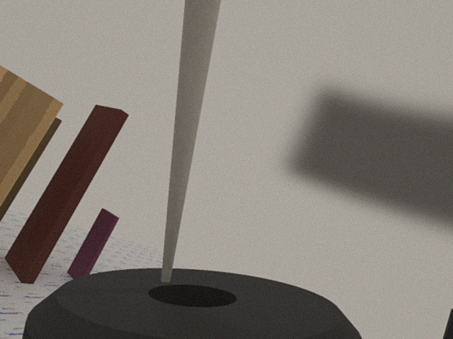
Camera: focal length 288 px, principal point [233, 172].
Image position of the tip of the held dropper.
[165, 281]
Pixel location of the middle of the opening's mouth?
[193, 294]
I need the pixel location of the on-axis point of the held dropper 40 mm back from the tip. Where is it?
[197, 40]
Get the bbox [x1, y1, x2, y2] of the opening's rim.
[148, 284, 236, 307]
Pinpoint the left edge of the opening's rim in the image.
[148, 291]
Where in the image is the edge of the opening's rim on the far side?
[192, 285]
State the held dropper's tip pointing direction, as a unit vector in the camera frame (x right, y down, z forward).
[-0.10, 0.98, -0.19]
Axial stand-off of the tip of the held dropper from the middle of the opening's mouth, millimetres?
1.3 mm
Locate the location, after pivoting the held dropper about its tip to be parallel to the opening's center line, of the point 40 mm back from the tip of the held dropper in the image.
[197, 39]
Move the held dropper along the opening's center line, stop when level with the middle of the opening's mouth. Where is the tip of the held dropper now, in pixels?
[164, 290]
